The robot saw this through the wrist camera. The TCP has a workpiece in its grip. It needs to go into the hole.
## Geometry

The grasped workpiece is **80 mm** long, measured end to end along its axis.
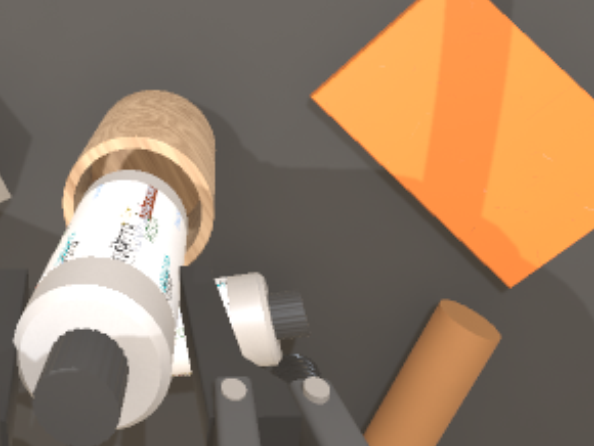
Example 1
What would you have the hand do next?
It's lined up and straight, so guide it straight in.
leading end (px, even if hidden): (133, 219)
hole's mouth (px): (136, 210)
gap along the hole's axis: 7.9 mm
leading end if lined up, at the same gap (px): (133, 221)
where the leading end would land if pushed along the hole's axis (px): (136, 208)
